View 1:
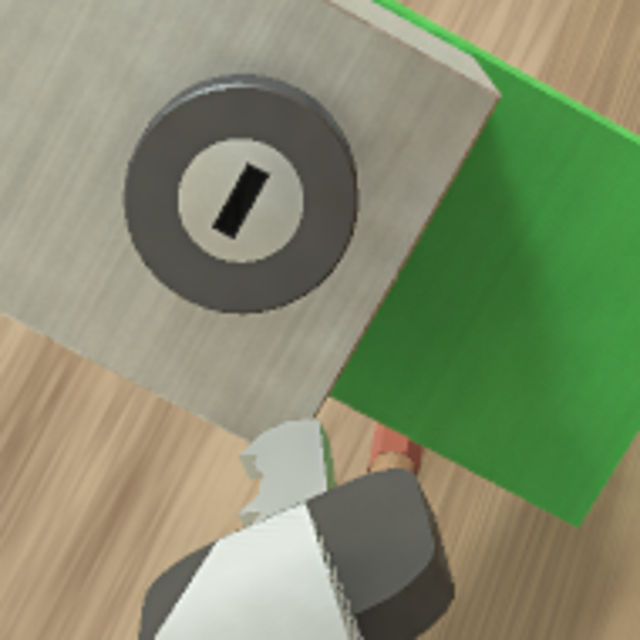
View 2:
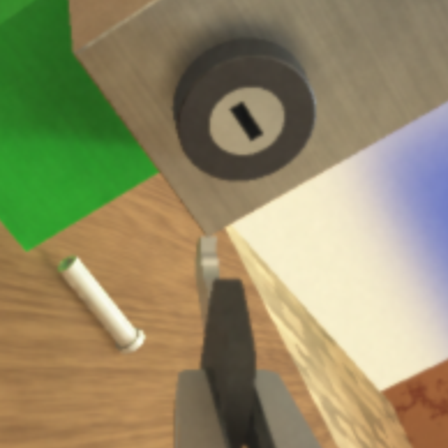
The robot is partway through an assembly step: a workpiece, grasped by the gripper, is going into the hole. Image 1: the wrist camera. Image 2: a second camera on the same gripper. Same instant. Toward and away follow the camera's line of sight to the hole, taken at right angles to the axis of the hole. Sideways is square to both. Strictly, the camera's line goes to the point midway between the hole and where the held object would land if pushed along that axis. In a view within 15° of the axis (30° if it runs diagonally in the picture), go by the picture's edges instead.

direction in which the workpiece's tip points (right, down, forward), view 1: [-0.03, -0.23, 0.97]
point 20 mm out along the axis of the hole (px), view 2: (263, 172)
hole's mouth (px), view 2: (246, 121)
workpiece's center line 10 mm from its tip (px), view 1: (284, 479)
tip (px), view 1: (281, 438)
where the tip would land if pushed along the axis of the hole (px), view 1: (289, 309)
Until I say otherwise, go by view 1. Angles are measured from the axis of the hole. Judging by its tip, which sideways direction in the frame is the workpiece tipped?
Left
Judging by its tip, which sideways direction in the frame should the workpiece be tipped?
Right
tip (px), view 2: (204, 245)
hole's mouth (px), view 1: (240, 201)
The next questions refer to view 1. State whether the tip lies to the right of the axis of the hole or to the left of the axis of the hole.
right
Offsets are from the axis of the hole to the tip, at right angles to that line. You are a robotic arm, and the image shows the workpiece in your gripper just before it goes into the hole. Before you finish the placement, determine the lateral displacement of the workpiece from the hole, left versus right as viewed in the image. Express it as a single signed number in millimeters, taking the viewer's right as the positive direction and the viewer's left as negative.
+5.5 mm
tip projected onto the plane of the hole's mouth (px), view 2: (175, 119)
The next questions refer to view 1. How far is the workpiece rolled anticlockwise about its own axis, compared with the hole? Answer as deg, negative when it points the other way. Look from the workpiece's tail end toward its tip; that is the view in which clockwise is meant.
-36
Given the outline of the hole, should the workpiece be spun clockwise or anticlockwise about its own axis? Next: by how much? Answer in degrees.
36° anticlockwise
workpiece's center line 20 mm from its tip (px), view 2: (216, 321)
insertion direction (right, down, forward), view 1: [0.01, -0.22, 0.98]
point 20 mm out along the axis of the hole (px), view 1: (232, 239)
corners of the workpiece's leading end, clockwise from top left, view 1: (263, 432), (288, 421), (300, 444), (275, 455)
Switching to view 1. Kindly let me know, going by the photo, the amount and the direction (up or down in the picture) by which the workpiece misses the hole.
Down, 12.6 mm
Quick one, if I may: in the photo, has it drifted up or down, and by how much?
Down, 12.6 mm
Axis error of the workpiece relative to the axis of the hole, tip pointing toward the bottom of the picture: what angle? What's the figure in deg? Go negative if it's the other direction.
-1
